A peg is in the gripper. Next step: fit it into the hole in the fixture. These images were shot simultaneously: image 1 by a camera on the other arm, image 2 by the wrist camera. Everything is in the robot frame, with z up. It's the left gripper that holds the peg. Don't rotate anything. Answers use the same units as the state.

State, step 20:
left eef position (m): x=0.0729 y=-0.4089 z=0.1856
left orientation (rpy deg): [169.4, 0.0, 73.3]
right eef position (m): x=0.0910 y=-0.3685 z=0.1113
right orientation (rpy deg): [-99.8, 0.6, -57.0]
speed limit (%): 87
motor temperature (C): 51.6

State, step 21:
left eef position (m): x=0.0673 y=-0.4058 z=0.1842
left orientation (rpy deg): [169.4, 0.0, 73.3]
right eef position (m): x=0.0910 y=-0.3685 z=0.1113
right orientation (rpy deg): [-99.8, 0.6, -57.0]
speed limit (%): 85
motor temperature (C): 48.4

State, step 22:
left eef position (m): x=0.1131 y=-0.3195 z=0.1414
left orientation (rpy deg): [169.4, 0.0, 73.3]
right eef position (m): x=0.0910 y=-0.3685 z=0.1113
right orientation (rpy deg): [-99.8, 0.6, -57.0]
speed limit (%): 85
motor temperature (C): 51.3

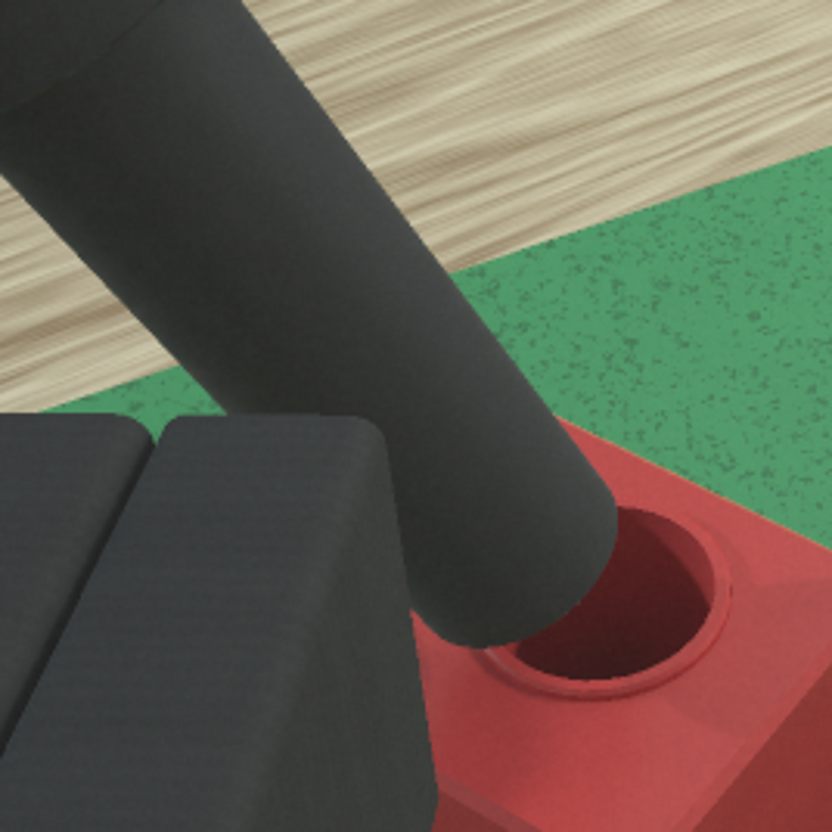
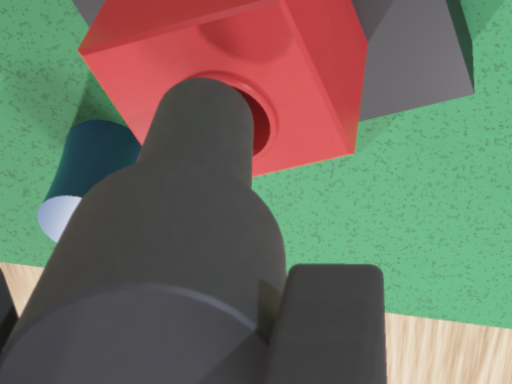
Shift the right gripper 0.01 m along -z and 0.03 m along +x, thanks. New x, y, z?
x=0.1210 y=-0.3685 z=0.1013
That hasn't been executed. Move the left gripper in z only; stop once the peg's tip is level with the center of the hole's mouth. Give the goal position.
x=0.1131 y=-0.3195 z=0.1325
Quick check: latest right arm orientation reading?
[-99.8, 0.6, -57.0]
